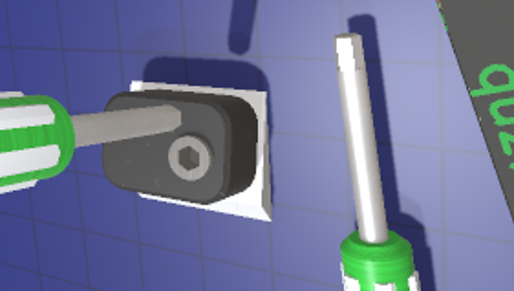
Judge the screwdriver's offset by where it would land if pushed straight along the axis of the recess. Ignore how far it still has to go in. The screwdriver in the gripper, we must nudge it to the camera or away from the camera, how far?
Away from the camera, 4.3 mm.
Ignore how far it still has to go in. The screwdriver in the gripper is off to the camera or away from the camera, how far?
To the camera, 4.3 mm.
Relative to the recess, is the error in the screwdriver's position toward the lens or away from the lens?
Toward the lens
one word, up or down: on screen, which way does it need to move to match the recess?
down
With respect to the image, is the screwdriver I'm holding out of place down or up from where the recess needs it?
up
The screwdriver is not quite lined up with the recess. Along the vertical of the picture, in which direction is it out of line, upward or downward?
Upward
